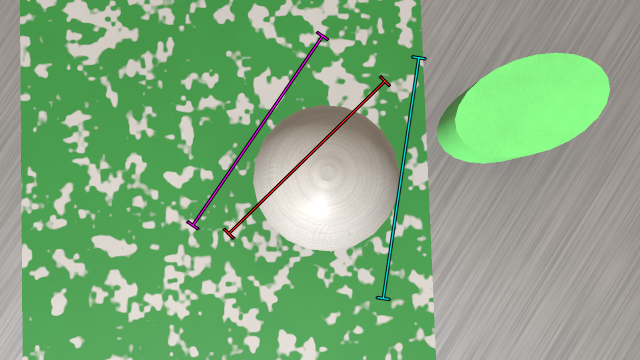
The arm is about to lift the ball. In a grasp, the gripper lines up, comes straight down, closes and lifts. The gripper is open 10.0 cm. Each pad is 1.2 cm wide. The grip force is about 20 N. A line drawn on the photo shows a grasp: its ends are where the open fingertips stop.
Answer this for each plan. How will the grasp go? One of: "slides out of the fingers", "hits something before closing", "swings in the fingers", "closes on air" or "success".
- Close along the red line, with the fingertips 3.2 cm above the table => success
